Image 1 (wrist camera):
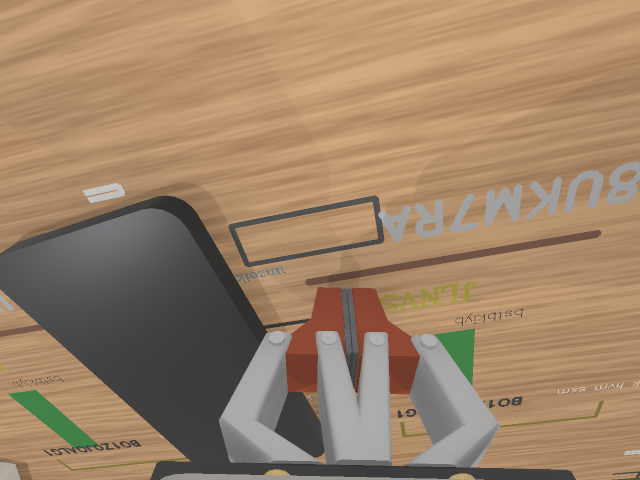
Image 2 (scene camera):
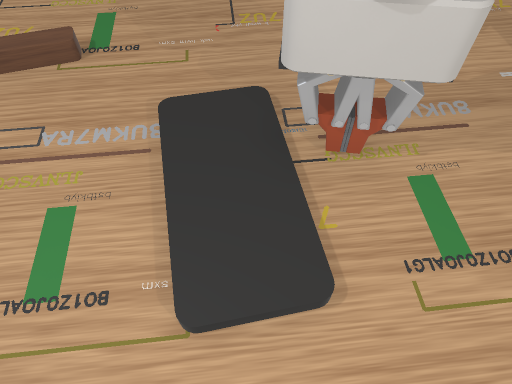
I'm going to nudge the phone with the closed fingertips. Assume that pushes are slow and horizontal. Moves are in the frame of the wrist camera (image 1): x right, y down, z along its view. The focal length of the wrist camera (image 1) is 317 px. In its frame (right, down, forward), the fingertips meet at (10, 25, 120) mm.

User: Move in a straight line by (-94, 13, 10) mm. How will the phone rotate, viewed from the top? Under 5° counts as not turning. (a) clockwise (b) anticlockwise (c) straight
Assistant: b
